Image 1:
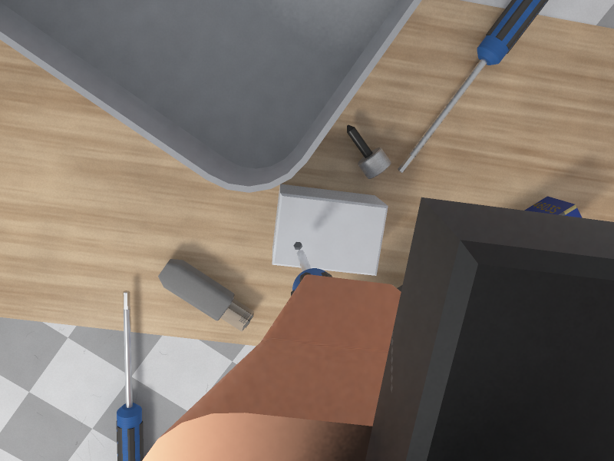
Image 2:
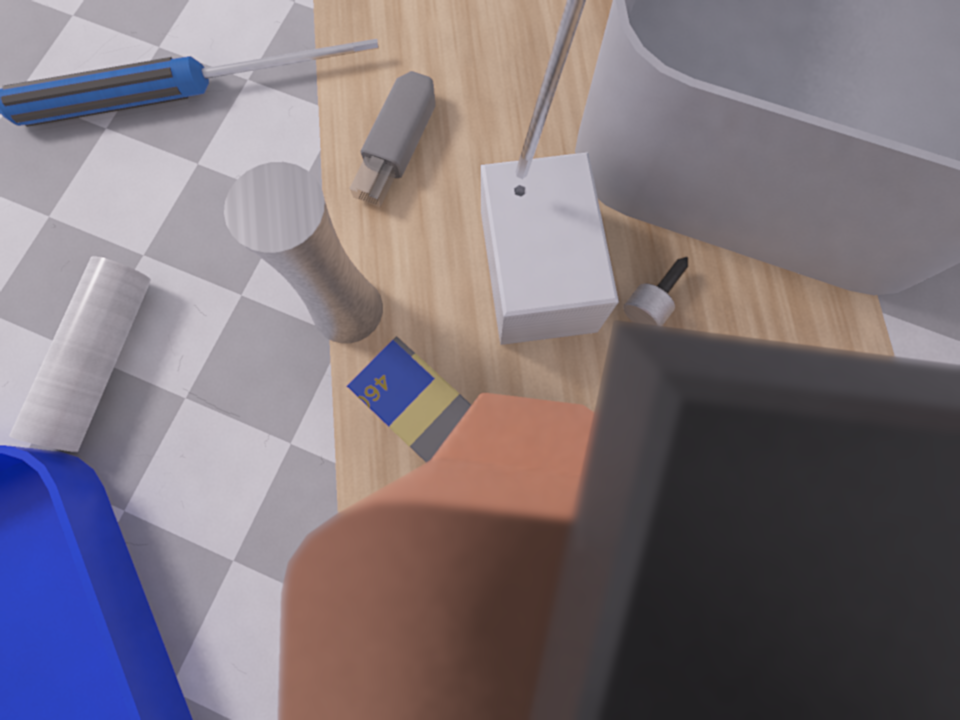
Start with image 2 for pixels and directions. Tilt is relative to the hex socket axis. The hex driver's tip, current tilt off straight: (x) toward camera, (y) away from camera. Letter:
x
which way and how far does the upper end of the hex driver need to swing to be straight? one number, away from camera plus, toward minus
-2°
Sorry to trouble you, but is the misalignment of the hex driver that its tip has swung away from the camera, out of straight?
No
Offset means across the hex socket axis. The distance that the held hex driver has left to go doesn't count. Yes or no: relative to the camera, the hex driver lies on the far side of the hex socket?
No
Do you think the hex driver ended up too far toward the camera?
Yes
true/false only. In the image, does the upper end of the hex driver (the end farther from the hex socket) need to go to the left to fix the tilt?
true
